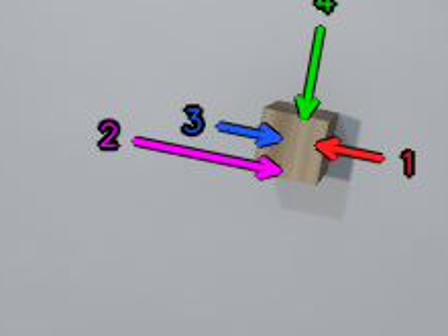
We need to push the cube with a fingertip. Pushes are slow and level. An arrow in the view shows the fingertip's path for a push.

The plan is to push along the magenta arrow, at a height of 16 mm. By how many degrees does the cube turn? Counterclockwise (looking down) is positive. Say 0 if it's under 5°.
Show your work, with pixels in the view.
The push goes from (136, 141) to (277, 170).
In the view, it goes mostly right.
The center of mass is at (296, 141).
The push's line passes below the center of mass.
Pushing right, below the center of mass, turns it counterclockwise.
Answer: 25
